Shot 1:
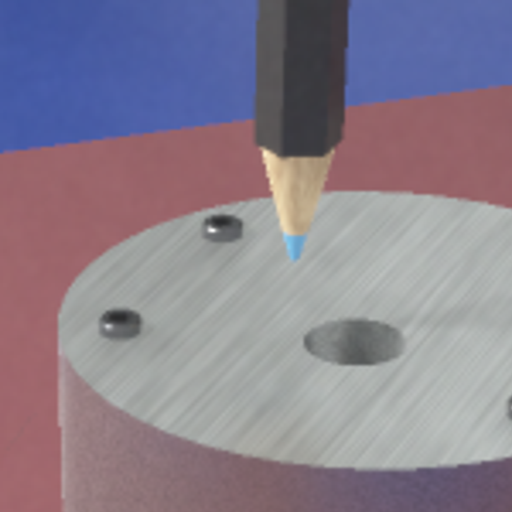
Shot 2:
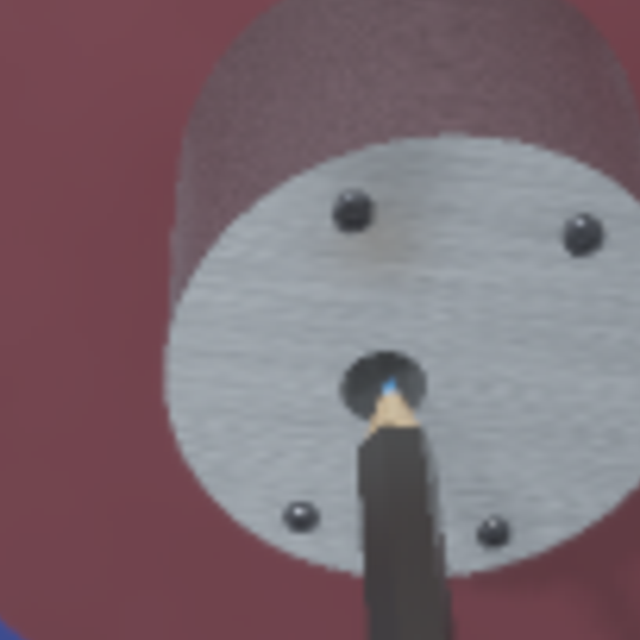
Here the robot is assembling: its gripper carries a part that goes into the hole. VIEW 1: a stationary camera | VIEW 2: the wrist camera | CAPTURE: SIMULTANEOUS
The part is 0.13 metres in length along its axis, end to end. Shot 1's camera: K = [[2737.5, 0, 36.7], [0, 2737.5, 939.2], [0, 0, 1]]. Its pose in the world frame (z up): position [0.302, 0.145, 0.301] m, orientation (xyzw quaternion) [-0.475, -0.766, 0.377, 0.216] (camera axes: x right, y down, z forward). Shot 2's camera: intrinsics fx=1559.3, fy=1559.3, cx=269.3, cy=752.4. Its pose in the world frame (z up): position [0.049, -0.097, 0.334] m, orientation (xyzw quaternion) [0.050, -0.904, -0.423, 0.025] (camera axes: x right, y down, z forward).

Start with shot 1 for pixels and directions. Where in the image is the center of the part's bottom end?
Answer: (294, 258)
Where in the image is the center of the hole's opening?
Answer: (355, 342)
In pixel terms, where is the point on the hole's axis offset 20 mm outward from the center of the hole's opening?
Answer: (363, 183)
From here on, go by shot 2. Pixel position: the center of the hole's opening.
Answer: (383, 388)
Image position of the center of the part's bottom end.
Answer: (390, 384)
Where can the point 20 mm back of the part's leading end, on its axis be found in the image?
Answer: (398, 481)
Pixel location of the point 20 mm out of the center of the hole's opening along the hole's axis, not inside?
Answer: (390, 480)
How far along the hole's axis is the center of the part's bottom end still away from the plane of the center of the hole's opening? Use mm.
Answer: 9.6 mm
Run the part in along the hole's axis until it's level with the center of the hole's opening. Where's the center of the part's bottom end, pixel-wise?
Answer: (386, 341)
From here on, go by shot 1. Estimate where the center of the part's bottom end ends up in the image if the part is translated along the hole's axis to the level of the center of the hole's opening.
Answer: (292, 333)
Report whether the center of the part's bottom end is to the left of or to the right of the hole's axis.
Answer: left
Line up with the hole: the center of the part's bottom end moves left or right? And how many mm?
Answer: 7.7 mm right
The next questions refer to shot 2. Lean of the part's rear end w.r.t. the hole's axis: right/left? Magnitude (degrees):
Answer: 0°
